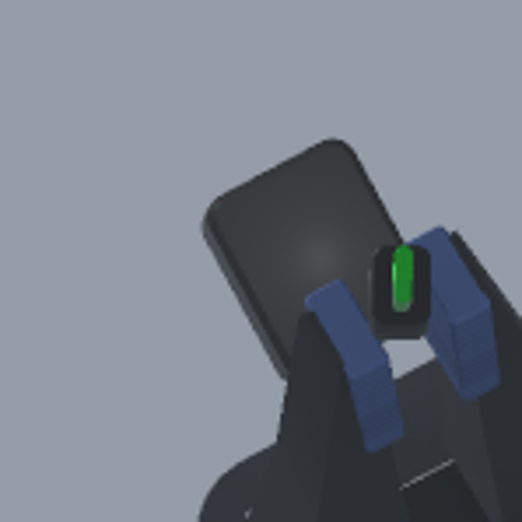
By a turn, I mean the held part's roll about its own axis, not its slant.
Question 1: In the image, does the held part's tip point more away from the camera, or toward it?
toward
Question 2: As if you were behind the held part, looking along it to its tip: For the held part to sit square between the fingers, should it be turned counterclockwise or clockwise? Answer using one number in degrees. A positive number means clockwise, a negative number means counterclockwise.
30
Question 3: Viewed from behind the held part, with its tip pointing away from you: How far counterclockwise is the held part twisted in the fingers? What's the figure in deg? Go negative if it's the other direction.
30
